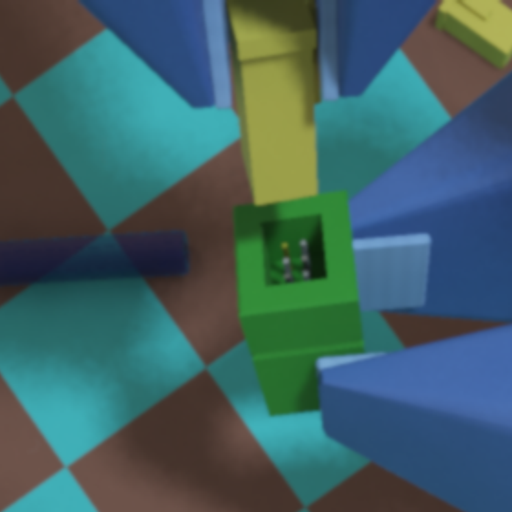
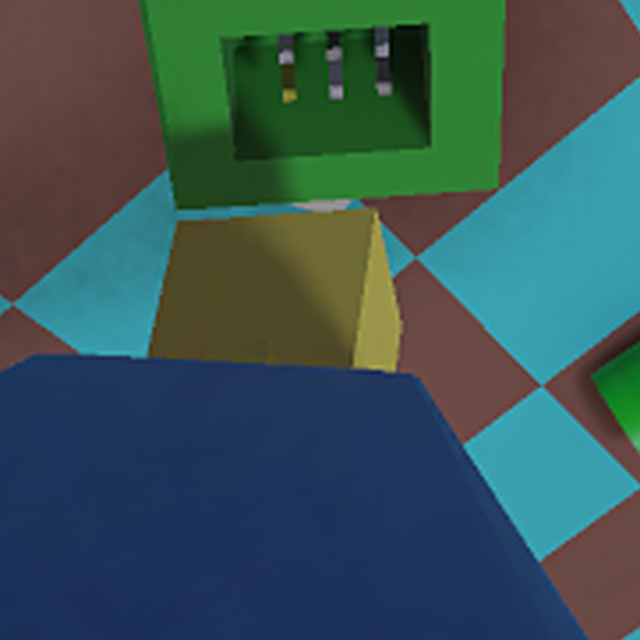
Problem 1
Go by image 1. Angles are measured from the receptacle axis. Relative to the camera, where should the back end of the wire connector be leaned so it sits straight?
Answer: Toward the camera
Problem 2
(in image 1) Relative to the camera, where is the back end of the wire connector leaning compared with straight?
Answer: Away from the camera
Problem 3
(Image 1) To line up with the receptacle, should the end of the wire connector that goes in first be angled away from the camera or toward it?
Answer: away
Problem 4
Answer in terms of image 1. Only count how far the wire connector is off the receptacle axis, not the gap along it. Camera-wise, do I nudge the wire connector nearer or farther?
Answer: nearer
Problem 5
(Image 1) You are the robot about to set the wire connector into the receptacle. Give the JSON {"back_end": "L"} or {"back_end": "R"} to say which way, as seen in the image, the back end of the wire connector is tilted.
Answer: {"back_end": "R"}
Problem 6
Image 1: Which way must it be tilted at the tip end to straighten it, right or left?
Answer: right
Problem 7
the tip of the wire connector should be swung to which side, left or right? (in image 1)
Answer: right
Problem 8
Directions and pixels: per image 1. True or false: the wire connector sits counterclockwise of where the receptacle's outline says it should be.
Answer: True.
